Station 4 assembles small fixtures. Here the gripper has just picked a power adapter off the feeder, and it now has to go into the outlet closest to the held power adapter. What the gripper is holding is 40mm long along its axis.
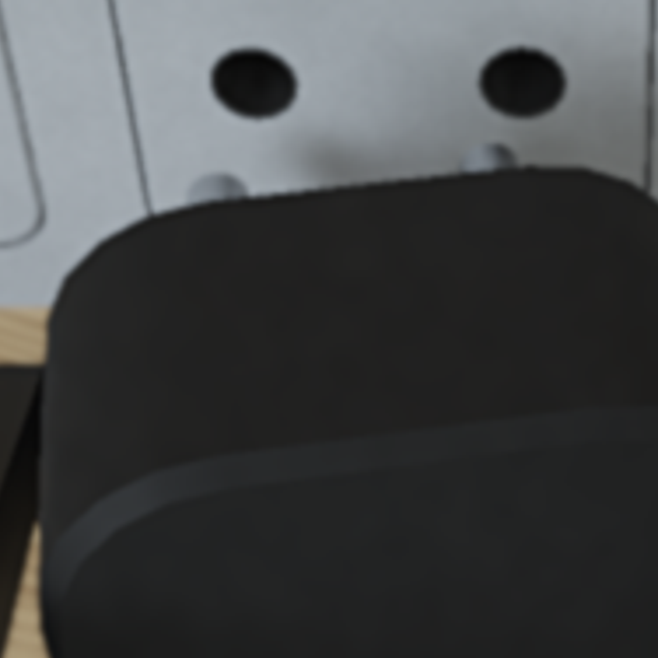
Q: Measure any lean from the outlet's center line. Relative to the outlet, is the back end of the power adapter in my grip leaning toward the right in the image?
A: Yes

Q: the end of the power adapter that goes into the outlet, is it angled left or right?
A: left

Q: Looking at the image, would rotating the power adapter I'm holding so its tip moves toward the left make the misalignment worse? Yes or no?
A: Yes

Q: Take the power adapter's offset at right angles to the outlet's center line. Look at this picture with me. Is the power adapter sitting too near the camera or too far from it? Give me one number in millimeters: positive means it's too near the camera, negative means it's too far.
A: -4.9 mm

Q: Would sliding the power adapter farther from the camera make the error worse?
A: Yes

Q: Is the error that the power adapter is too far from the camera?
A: Yes

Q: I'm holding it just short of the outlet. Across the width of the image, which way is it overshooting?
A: To the left.

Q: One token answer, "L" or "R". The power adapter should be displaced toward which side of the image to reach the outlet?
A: R

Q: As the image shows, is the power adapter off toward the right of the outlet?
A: No
